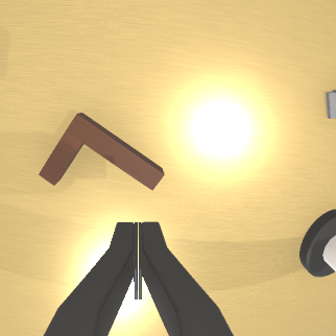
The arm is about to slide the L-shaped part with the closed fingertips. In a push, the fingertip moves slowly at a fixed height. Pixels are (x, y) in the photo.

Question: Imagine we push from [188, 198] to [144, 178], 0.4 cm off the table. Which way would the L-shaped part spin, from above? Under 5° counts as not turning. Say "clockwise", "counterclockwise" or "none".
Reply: none
